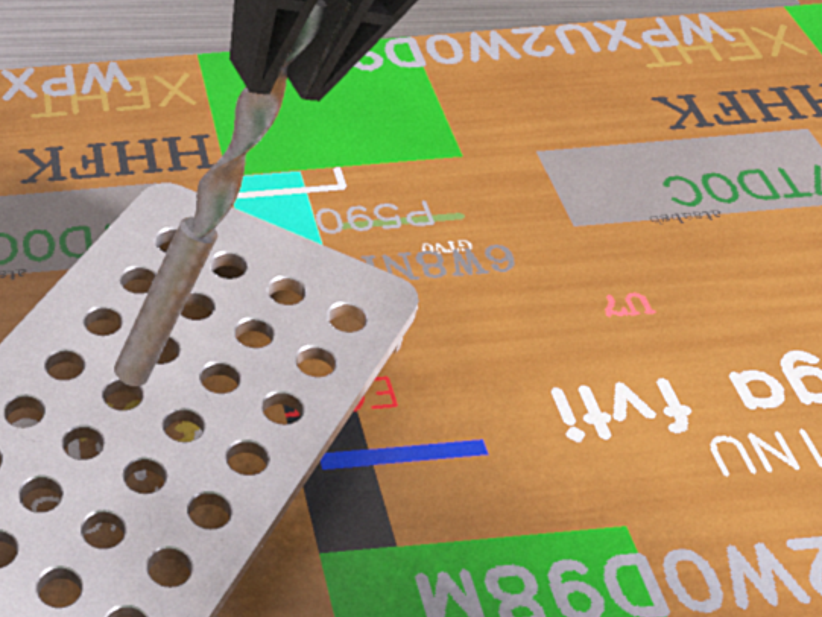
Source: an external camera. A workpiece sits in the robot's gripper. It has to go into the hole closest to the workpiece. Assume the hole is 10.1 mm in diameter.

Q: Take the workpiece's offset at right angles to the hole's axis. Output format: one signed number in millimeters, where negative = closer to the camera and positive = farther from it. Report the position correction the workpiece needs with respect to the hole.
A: -2.5
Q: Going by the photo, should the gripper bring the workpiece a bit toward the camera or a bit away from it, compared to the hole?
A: A bit toward the camera, 2.5 mm.
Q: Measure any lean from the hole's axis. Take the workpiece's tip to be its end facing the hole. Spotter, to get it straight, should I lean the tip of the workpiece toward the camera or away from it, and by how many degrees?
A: Away from the camera, 8°
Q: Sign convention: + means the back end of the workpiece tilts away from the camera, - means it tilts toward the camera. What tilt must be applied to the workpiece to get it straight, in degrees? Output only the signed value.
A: -8
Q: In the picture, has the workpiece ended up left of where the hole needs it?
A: Yes
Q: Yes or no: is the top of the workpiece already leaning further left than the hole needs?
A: no
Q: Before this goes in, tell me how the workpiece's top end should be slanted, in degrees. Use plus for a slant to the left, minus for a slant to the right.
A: +20°
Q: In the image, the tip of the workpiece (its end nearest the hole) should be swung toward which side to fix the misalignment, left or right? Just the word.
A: right
